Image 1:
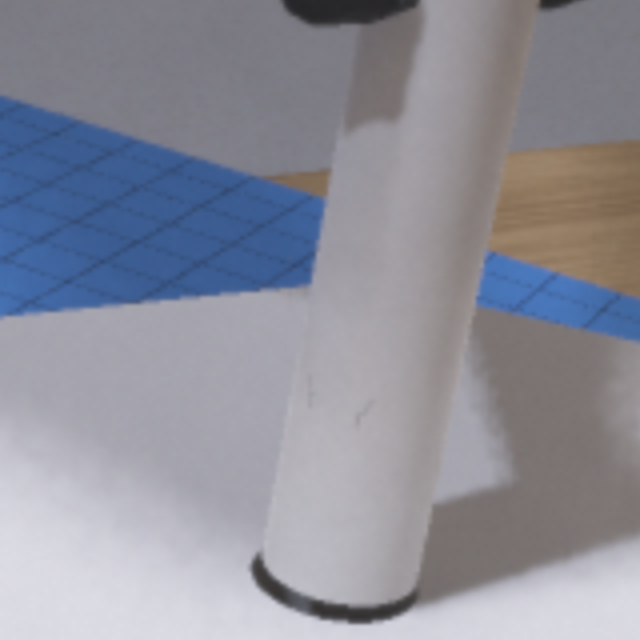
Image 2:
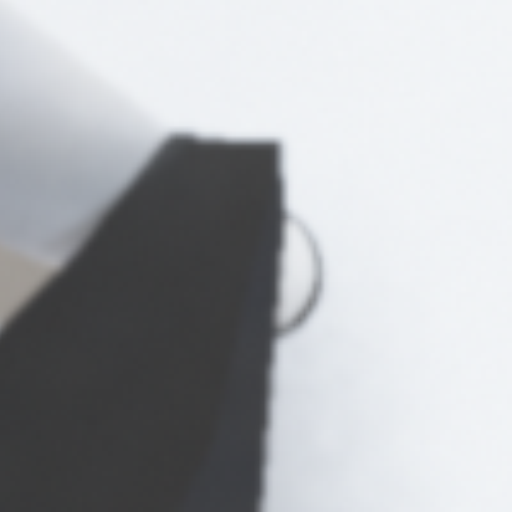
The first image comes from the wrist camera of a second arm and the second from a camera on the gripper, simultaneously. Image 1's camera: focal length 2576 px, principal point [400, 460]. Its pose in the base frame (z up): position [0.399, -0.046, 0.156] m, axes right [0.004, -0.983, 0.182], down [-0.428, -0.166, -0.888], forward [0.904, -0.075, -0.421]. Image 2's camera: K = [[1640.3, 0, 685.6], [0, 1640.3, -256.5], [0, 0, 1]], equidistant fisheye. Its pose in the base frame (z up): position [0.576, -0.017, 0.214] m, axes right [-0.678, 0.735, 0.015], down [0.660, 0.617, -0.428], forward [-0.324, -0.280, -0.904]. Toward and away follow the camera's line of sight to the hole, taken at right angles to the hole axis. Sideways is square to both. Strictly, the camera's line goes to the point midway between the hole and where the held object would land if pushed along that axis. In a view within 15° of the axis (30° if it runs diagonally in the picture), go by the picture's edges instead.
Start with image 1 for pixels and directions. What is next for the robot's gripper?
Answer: It's lined up and straight, so push it straight in.
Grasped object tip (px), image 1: [339, 566]
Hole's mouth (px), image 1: [334, 580]
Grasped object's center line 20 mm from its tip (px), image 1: [382, 350]
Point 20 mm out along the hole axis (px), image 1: [376, 365]
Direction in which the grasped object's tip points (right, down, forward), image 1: [-0.18, 0.89, 0.42]
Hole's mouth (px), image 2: [252, 273]
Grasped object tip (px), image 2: [248, 269]
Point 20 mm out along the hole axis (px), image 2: [198, 244]
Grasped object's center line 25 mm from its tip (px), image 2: [178, 230]
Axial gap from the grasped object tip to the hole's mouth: 1.5 mm
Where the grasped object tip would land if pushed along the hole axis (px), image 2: [252, 271]
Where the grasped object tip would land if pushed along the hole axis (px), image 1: [336, 581]
